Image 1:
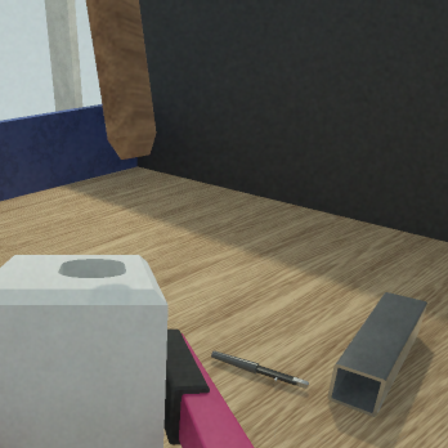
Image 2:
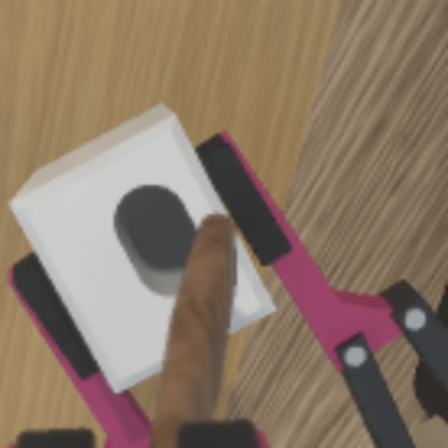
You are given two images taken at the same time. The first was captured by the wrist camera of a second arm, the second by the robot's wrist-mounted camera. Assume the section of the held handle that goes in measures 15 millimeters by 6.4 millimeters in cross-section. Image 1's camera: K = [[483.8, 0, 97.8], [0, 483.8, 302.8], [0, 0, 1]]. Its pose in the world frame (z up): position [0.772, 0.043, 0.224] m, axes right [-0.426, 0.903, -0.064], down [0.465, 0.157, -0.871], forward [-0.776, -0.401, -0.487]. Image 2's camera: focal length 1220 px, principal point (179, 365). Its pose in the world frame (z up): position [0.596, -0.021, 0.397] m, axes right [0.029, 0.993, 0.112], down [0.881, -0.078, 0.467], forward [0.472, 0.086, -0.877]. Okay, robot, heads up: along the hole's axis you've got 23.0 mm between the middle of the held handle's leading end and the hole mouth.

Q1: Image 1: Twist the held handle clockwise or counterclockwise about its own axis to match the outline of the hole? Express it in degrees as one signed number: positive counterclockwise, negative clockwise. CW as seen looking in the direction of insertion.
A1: 26
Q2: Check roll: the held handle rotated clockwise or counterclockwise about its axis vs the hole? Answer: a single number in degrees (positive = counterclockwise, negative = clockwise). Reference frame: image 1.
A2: -26
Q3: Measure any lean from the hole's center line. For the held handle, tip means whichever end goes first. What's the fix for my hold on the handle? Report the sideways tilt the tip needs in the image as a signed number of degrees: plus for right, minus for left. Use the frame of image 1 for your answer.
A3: -10°
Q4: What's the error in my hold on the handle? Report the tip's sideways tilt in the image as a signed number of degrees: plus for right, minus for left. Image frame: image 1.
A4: 10°
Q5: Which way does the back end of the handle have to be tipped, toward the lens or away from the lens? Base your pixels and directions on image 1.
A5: Away from the lens
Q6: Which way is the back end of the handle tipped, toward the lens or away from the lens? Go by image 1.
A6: Toward the lens
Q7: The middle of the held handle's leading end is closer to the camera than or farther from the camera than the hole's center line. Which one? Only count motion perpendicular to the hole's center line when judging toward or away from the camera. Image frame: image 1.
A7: Closer
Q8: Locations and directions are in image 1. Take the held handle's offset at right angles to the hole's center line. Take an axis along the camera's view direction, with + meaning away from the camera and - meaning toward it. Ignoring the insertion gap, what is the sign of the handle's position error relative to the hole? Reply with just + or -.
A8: -
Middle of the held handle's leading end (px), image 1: (135, 157)
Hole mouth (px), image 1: (92, 267)
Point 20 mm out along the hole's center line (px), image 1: (91, 173)
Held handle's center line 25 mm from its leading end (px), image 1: (115, 19)
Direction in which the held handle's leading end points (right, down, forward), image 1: [0.17, 0.95, 0.28]
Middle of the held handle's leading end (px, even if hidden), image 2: (218, 250)
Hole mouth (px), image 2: (161, 241)
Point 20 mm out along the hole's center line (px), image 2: (165, 256)
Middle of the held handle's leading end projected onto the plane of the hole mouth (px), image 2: (209, 233)
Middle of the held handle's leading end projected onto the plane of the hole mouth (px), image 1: (134, 269)
